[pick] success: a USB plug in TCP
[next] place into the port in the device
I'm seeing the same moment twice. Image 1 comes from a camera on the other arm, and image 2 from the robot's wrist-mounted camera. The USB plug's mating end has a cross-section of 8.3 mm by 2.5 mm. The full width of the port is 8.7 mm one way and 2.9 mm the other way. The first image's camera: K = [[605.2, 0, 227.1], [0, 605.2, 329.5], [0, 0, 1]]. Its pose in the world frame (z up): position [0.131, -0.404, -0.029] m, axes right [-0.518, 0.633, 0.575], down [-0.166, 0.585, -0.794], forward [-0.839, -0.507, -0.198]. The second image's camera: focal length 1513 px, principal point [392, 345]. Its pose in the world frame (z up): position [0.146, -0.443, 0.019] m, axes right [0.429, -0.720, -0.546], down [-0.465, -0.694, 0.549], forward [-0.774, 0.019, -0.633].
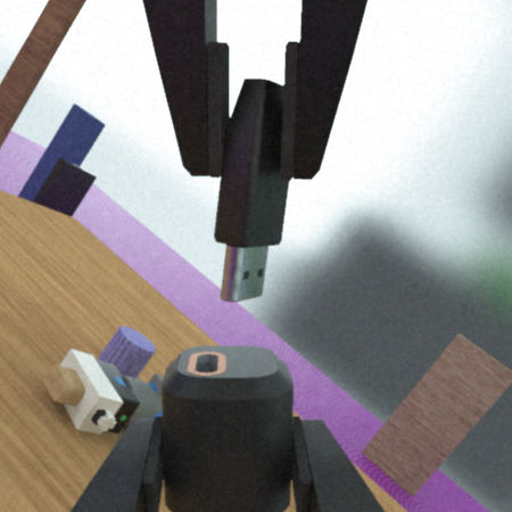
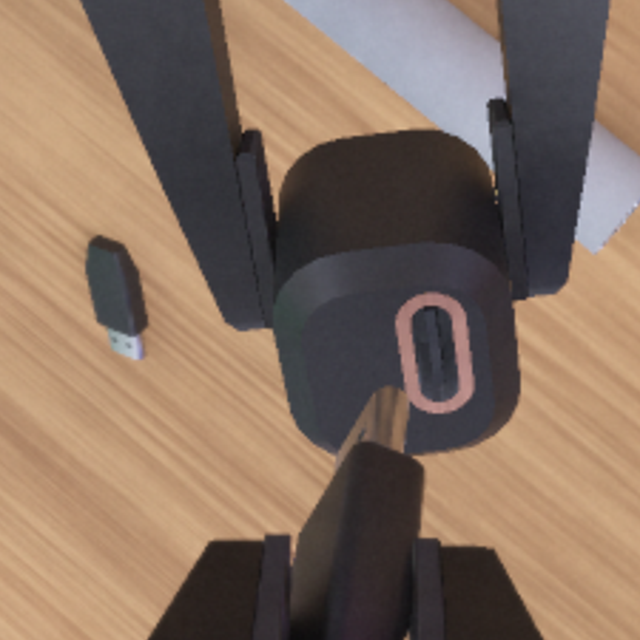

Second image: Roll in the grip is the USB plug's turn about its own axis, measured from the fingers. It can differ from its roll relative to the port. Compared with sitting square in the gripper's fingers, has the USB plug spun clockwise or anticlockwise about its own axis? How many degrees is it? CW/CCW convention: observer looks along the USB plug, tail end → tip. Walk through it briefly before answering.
Across its tip, its midline runs from [355, 422] to [389, 436]
Square in the fingers, that would run from [353, 427] to [391, 431]
So it's rolled about 23° clockwise
So: 23° clockwise

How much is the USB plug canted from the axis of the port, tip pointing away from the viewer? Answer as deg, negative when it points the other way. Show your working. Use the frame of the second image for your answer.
If it were straight, the USB plug would be seen about 40° from end-on
It's seen about 40° from end-on
Its tail end leans 40 - 40 = 0°
So: 0

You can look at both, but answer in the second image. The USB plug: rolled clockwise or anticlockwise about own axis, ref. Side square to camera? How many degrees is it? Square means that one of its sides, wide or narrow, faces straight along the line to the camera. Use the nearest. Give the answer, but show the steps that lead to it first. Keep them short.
Across its tip, its midline runs from [355, 422] to [389, 436]
Square to the camera, that would run from [353, 426] to [391, 432]
So it's rolled about 18° clockwise
So: 18° clockwise

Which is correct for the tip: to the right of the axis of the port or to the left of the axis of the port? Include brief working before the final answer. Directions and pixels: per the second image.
Tip at [372, 429], port at [435, 354]
Gap along the axis ≈ 9.2 mm
Pushed straight in, it lands at [369, 347]
Its miss has a component of 65.1 px to the left
Scale that way ≈ 14.07 px/mm
Offset = 65.1 / 14.07 = 4.6 mm
So: Left

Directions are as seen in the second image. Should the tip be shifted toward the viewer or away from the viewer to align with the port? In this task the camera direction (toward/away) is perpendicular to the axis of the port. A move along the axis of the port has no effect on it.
Away

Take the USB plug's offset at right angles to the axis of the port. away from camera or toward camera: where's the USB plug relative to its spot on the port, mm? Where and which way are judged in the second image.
toward camera, 1.0 mm

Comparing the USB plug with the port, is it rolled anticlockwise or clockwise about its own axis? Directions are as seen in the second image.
Clockwise

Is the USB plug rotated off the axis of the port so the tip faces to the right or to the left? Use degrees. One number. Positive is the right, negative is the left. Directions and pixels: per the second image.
+7
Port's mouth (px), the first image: [207, 363]
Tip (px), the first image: [241, 297]
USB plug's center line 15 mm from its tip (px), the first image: [256, 178]
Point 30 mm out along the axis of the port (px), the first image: [205, 128]
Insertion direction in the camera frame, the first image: [0.00, 0.97, 0.24]
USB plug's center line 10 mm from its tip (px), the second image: [356, 533]
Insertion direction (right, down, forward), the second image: [-0.03, -0.59, 0.80]
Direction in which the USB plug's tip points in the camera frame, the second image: [0.09, -0.59, 0.80]
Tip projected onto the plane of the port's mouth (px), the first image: [241, 366]

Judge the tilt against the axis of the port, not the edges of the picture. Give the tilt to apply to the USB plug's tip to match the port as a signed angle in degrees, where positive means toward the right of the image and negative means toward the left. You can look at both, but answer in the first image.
+7°

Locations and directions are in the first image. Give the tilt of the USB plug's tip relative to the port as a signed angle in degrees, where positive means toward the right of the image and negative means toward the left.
-7°
